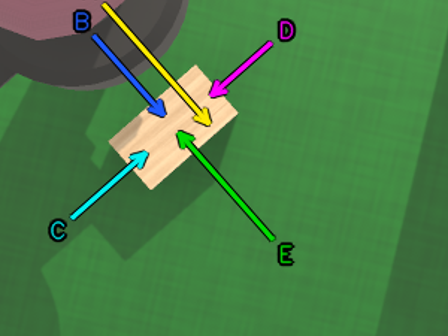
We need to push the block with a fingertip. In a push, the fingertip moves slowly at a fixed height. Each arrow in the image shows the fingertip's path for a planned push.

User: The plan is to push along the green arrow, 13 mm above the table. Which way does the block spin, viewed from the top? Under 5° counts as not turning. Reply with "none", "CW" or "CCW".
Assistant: none
